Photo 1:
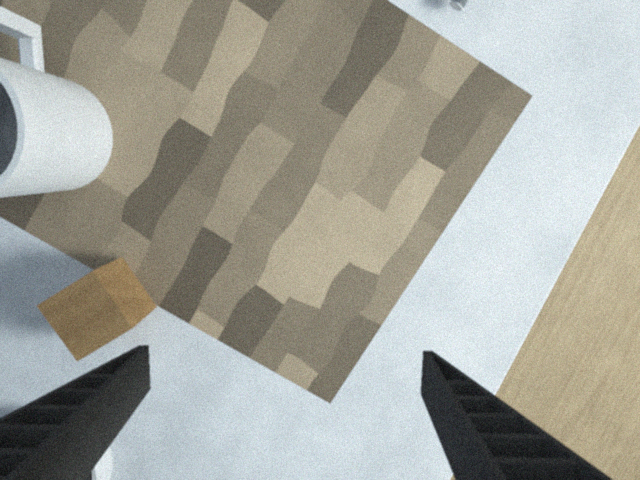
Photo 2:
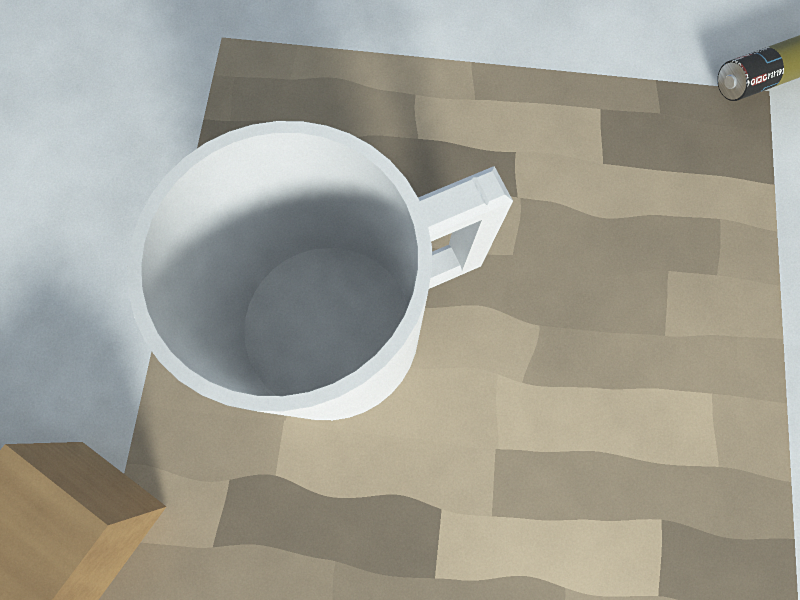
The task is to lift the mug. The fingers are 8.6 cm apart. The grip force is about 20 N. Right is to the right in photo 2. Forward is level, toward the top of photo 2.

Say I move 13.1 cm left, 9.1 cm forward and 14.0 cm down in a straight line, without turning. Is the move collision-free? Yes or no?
Yes
